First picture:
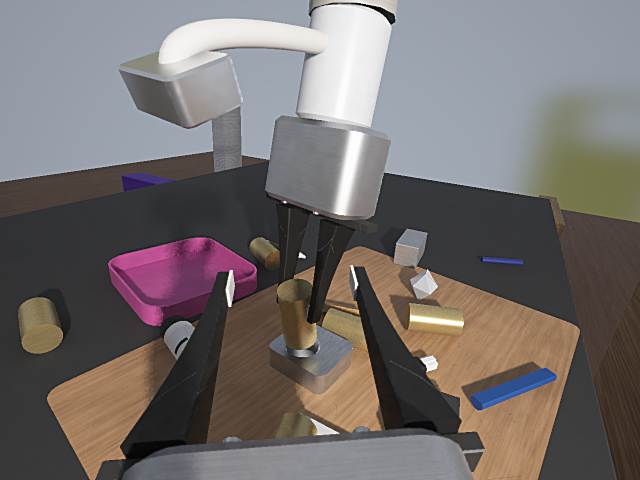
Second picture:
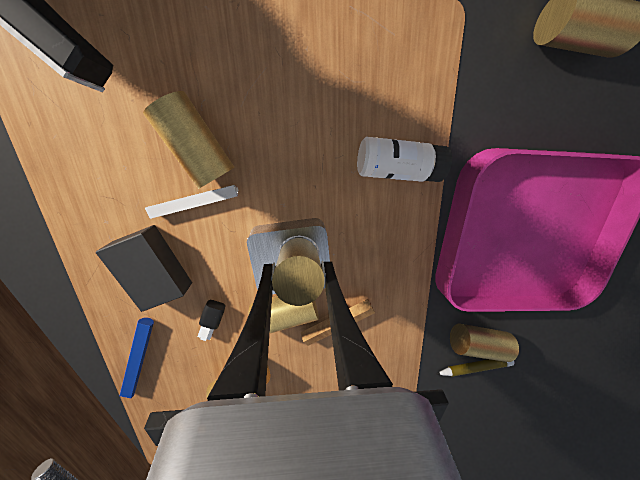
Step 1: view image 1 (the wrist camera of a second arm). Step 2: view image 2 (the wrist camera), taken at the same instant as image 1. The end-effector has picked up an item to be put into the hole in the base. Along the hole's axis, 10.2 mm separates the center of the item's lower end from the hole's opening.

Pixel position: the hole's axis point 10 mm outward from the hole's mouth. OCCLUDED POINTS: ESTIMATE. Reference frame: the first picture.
(302, 335)
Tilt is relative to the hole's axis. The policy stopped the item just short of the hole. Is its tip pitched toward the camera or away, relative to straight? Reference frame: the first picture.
Its tip is pitched away from the camera.
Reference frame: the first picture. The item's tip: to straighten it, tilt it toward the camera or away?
Toward, by 8°.
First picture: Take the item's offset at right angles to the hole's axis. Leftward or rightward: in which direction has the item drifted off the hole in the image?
Leftward
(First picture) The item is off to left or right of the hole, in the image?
Left
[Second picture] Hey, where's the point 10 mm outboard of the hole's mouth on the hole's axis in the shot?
(299, 260)
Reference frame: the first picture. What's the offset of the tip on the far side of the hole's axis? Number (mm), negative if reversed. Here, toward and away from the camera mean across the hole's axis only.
-2
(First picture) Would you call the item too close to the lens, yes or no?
Yes
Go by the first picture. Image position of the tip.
(300, 337)
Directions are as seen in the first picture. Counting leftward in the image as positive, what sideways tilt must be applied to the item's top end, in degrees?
-7°
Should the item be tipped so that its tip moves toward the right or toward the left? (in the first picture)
Its tip should move toward the left.
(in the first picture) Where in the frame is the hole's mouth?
(302, 344)
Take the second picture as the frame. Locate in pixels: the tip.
(298, 257)
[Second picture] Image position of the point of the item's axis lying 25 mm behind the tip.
(298, 266)
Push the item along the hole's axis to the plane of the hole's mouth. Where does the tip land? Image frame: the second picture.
(298, 251)
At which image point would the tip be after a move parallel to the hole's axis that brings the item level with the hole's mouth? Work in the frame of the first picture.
(300, 346)
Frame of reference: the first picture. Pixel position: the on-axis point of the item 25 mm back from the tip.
(298, 316)
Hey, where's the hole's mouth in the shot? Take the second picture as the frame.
(298, 255)
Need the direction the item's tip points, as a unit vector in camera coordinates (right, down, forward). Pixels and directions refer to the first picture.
[0.06, 0.86, 0.51]
